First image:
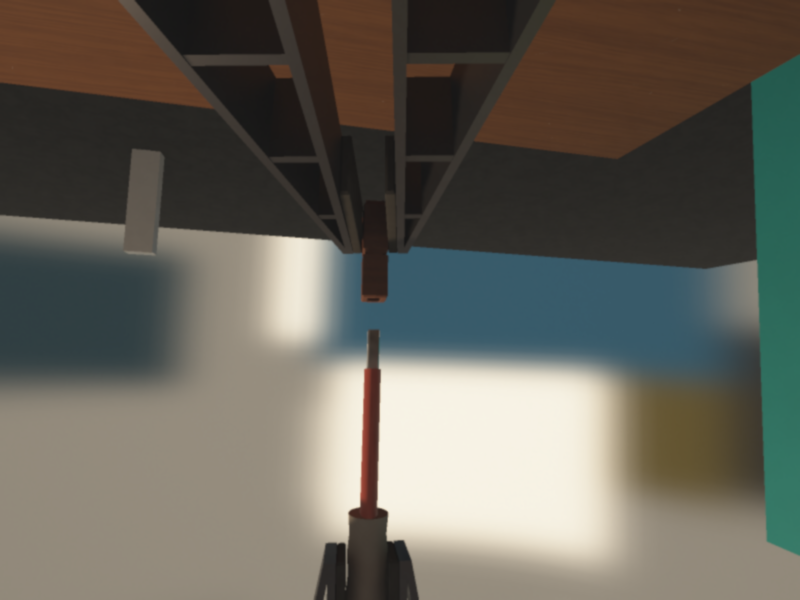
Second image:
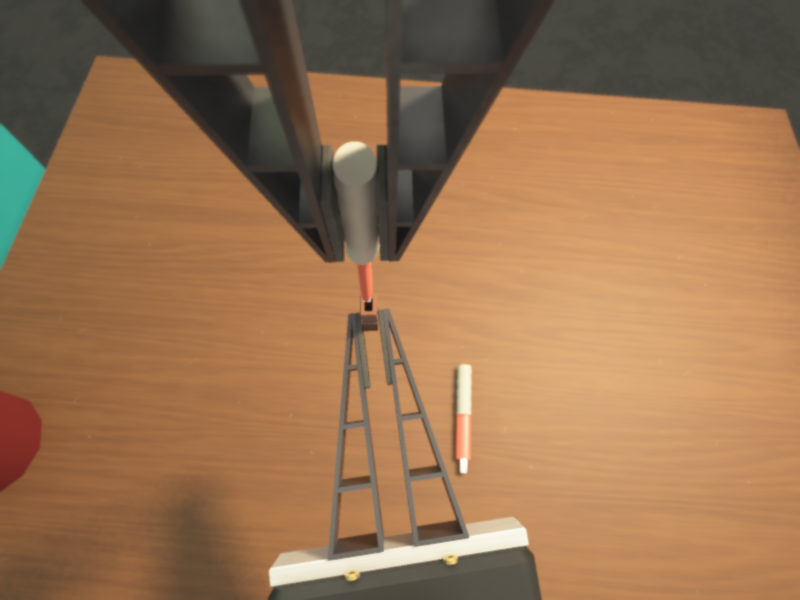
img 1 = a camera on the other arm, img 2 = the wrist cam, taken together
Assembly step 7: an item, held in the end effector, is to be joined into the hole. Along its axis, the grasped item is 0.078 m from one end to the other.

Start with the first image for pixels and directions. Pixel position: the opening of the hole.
(373, 299)
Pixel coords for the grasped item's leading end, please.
(373, 330)
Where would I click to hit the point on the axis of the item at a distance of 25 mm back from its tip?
(370, 439)
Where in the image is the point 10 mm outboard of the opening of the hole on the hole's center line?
(373, 341)
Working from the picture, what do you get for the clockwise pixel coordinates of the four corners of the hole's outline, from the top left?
(368, 297), (381, 298), (379, 301), (367, 301)
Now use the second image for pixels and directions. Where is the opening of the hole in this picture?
(368, 304)
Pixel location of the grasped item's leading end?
(367, 295)
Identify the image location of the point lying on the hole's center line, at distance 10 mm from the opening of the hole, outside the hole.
(367, 295)
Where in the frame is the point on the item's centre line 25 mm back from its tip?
(364, 268)
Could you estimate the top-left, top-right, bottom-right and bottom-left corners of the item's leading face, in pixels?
(363, 289), (370, 289), (370, 302), (363, 302)
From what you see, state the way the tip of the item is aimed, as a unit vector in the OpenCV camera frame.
[-0.04, 0.32, 0.95]
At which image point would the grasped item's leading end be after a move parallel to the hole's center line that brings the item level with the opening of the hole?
(367, 302)
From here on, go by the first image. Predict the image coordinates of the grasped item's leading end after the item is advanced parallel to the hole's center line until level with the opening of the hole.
(374, 300)
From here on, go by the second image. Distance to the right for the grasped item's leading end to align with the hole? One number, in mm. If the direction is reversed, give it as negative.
0
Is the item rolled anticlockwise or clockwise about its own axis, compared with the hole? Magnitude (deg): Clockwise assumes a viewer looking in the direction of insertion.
0.0 degrees
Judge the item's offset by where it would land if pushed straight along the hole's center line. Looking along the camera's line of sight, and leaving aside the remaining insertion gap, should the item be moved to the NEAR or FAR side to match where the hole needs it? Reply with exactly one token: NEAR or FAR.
NEAR
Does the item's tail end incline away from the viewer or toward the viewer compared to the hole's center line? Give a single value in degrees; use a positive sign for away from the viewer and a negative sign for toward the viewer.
0.0
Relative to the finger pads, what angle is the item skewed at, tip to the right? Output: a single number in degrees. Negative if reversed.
-1.0
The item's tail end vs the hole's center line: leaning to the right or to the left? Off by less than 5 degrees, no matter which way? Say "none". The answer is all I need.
none
